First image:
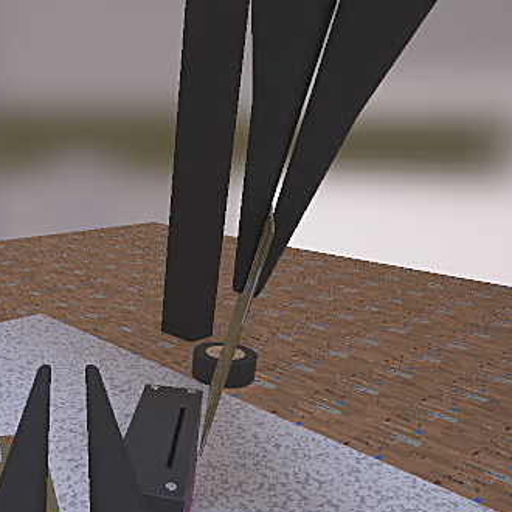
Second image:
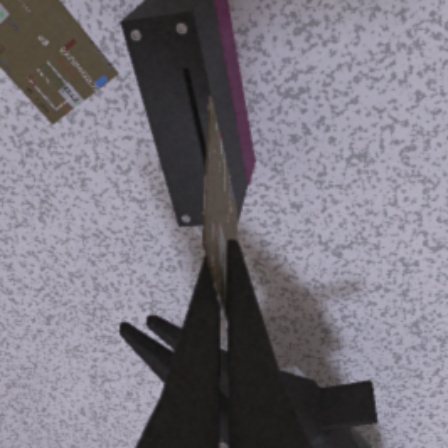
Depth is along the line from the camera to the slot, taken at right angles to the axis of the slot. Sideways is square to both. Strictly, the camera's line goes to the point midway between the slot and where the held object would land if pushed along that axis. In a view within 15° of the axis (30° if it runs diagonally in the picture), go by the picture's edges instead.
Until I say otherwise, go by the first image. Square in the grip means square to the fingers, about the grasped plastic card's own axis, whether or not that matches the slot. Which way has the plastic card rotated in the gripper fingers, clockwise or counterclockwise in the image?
Counterclockwise
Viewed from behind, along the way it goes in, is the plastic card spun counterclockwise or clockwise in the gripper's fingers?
counterclockwise
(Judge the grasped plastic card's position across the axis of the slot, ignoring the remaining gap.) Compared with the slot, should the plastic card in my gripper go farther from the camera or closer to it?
It should go farther from the camera.
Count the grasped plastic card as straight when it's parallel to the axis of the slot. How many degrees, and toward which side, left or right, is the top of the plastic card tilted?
9.0 degrees, right
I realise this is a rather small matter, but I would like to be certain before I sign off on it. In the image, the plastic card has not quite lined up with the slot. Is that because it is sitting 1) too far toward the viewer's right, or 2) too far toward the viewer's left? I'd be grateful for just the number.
1
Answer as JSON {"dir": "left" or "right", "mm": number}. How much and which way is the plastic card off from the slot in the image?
{"dir": "right", "mm": 11.3}
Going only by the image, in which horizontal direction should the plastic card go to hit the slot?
Leftward
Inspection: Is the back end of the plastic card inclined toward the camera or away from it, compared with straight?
The back end is inclined 5.2° toward the camera.
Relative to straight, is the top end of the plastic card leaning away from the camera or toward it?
It leans 5.2 degrees toward the camera.
